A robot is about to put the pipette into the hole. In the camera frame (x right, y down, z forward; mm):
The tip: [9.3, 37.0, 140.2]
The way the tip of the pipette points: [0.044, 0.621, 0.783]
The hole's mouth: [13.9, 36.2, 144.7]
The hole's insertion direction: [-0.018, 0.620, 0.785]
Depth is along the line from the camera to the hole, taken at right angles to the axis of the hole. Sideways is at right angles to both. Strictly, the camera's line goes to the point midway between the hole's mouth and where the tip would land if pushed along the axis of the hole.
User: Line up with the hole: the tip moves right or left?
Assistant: Right
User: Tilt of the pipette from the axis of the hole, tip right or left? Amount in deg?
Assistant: Right, 3°
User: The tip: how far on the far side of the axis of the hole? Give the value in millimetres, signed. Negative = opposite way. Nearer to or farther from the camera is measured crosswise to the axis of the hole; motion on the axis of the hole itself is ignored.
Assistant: -4.3
